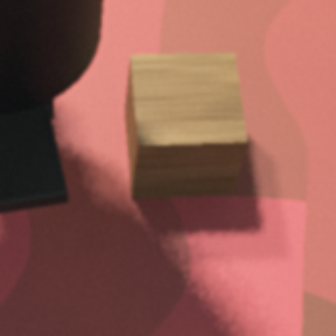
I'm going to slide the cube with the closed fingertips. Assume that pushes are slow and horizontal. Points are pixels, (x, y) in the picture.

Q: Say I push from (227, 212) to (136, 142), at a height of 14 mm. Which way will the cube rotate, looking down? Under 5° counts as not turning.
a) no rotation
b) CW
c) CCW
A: b
